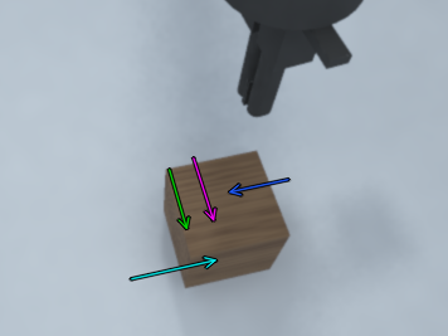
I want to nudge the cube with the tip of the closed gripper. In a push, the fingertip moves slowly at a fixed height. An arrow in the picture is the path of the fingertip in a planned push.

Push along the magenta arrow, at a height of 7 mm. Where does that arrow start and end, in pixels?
From (193, 157) to (213, 219)

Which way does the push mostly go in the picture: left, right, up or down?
down

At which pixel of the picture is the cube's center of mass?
(219, 221)

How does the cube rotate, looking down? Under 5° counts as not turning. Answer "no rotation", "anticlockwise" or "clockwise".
no rotation
